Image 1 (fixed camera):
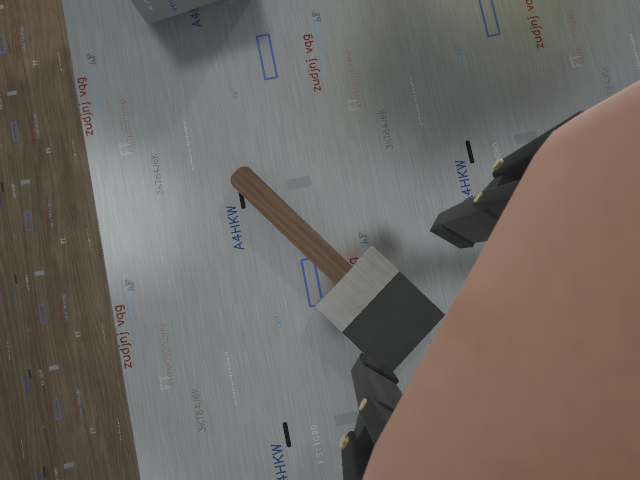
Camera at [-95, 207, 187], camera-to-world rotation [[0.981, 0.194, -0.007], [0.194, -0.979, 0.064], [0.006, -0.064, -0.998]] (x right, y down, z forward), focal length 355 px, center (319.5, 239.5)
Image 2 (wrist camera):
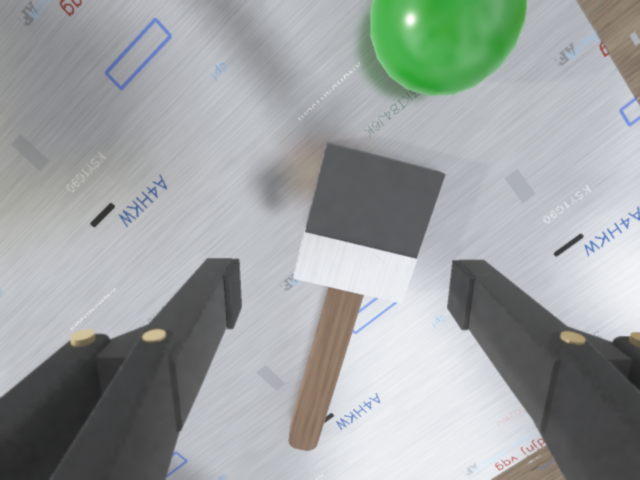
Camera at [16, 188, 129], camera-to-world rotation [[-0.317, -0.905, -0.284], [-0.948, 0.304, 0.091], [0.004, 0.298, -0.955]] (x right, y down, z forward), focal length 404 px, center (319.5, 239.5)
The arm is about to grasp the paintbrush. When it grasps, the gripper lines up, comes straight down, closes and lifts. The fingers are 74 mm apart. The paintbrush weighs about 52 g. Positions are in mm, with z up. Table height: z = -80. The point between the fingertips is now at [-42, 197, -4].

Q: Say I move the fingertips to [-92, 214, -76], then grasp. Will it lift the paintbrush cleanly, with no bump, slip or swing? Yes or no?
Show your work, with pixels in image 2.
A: Open fingertips: [270, 317] and [401, 318]
Their height above the table: 4 mm
Way in: clear.
The fingers overlap it by 8 mm from their tips.
Width at the pads: 22 mm
Once gripped, the pads press on it head-on.
Weight: about 52 g
Center of mass: [349, 280], 25 mm horizontally from the middle of where it's gripped
The pads can hold that.
Answer: Yes

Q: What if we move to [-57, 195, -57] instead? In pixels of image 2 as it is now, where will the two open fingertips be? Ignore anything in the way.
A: [275, 264] and [426, 265]

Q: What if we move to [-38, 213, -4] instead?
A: [196, 286] and [404, 287]

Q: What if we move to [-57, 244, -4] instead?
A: [140, 354] and [336, 355]

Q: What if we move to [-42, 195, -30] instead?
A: [257, 256] and [434, 257]
